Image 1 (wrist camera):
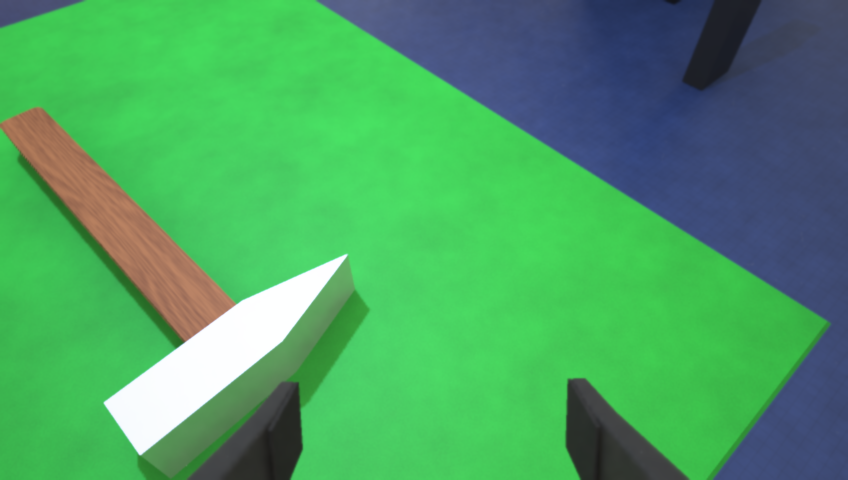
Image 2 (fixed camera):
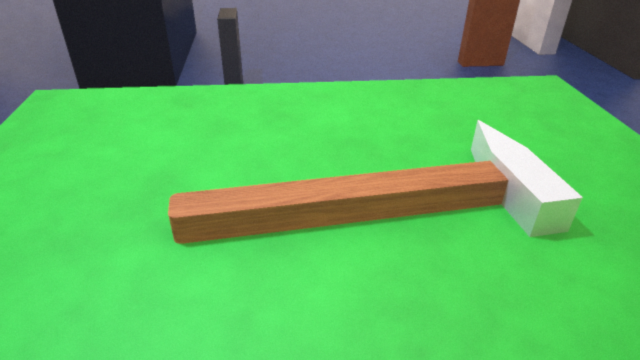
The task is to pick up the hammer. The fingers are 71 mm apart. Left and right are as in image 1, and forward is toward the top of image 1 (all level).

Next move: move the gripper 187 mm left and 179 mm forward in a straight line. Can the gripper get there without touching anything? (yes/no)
yes
